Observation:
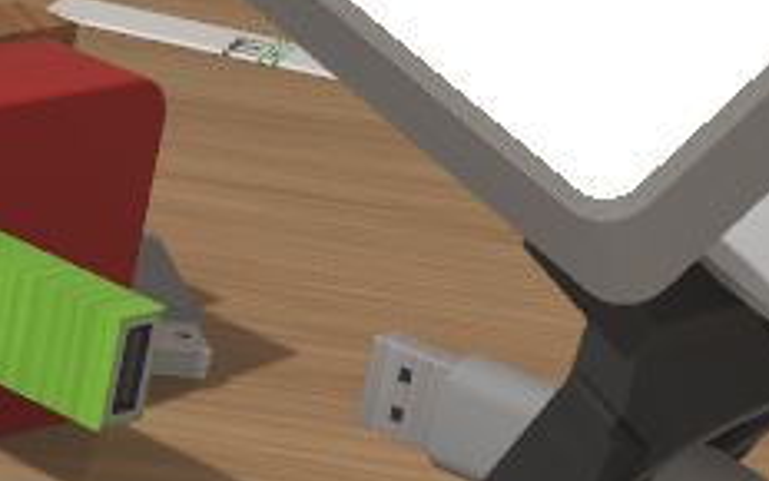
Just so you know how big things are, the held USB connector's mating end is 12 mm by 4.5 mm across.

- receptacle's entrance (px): (131, 369)
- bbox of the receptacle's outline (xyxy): [110, 322, 153, 415]
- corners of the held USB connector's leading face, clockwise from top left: (373, 335), (395, 329), (376, 416), (354, 423)
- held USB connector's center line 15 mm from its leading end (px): (473, 417)
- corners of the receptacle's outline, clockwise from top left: (127, 328), (153, 322), (135, 410), (110, 415)
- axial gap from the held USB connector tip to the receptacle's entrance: 25.5 mm
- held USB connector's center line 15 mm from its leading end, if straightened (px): (469, 418)
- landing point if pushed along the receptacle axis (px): (223, 308)
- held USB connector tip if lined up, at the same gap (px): (281, 440)
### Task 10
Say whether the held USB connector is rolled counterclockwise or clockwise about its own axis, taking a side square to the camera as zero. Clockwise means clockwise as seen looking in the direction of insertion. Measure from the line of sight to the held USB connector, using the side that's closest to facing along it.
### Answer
counterclockwise
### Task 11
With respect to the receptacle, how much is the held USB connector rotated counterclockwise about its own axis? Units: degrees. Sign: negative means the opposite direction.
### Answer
0.9
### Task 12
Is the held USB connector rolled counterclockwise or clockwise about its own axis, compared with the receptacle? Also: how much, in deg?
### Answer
counterclockwise, 0.9 degrees
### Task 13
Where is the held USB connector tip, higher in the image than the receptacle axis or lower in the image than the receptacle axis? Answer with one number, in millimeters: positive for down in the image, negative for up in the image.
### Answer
-12.1
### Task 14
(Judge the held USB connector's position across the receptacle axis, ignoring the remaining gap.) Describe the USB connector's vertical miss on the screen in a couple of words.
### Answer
Too far up
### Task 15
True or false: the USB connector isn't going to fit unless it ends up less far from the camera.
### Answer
True
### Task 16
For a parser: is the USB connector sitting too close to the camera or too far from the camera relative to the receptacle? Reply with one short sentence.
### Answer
It is too far from the camera.
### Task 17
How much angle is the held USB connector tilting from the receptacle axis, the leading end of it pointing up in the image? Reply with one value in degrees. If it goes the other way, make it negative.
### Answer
-1.4
